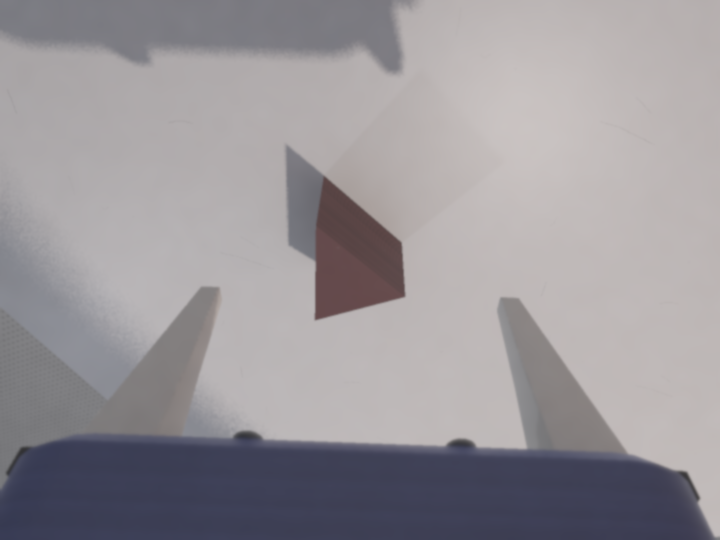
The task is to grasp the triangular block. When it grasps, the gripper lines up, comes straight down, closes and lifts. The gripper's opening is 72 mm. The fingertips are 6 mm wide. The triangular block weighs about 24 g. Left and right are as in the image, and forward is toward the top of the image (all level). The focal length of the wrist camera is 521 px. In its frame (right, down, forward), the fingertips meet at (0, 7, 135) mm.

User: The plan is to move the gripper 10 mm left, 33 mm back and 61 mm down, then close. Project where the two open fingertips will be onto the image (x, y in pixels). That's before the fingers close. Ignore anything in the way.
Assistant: (244, 252) and (429, 259)

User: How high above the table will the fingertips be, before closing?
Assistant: 20 mm

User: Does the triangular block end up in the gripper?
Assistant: Yes.
